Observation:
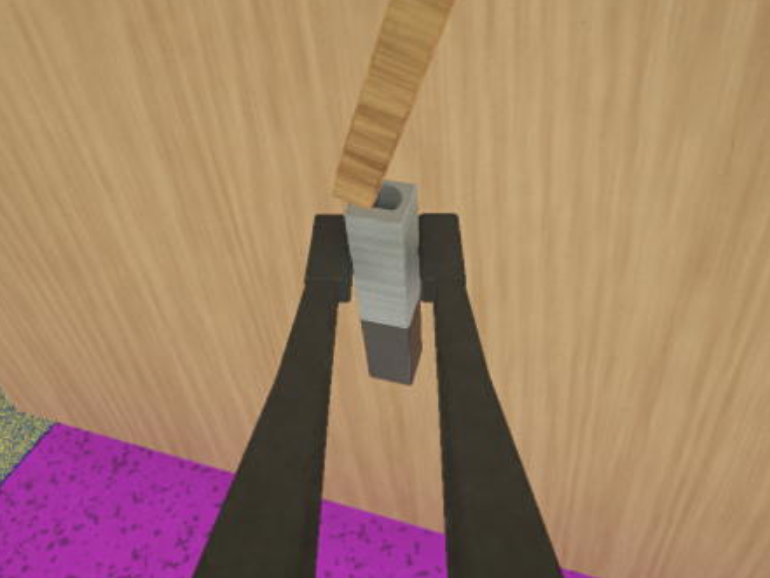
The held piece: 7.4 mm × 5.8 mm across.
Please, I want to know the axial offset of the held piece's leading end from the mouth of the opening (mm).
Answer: 16.3

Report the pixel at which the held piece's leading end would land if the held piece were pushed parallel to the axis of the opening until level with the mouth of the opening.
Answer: (362, 258)

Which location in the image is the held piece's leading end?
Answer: (353, 193)

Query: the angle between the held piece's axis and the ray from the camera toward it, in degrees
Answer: 40

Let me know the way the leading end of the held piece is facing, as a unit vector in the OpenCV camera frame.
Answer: [-0.29, 0.55, 0.79]

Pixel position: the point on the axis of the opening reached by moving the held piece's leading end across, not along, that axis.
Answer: (375, 133)

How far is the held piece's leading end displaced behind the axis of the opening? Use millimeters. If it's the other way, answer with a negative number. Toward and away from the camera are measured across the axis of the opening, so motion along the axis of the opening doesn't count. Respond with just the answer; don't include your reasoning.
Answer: -14.9

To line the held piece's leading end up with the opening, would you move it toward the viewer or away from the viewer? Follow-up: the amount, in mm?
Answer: 14.9 mm away

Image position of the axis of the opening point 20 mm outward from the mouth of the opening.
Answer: (373, 115)

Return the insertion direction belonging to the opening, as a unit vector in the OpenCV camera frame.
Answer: [0.03, 0.66, 0.75]

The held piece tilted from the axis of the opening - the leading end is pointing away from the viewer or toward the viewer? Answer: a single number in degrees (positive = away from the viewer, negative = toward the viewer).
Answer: +9

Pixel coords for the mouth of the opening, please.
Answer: (381, 198)

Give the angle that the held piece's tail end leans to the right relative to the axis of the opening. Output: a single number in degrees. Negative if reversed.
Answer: +17

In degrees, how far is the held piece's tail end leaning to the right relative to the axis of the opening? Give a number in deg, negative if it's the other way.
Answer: +17

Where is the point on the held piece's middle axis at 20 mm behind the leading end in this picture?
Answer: (384, 104)

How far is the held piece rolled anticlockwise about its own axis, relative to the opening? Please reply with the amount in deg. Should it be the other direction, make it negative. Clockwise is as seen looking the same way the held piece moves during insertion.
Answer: 0
